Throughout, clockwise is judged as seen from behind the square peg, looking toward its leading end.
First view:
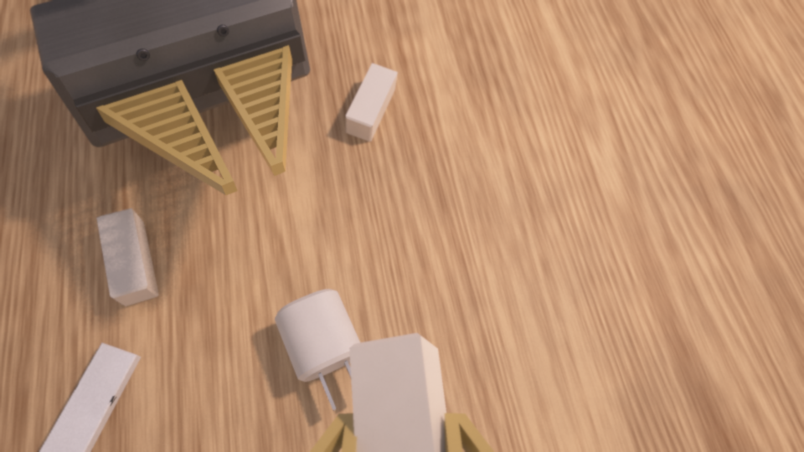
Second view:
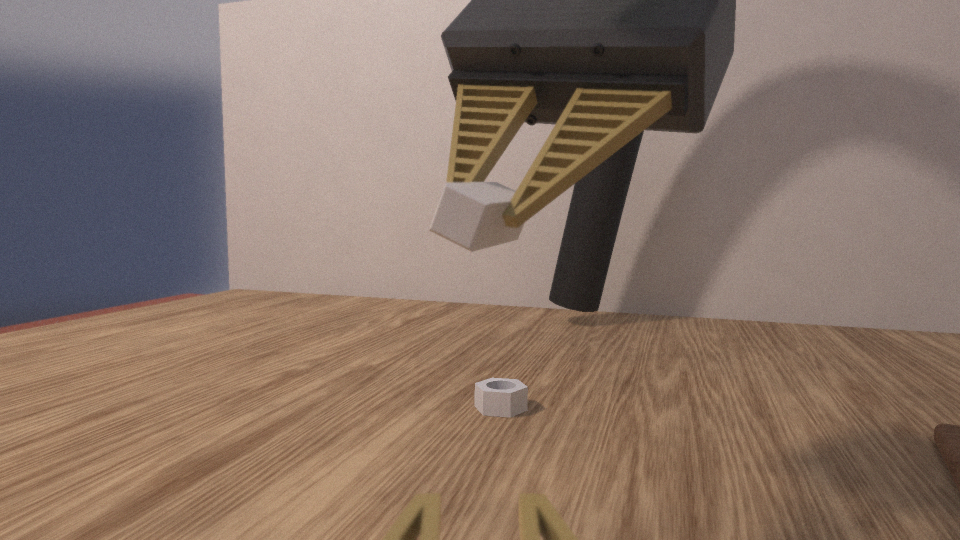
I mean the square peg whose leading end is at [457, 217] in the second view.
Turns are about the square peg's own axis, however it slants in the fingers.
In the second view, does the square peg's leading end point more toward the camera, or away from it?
toward
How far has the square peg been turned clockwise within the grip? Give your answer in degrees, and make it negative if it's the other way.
-17
